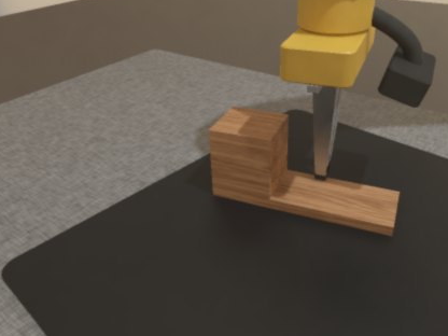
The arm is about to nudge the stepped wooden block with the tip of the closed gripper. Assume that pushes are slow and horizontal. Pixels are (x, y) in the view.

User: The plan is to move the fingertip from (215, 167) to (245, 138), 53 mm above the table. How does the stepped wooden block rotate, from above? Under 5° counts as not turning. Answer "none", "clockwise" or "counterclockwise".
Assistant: clockwise
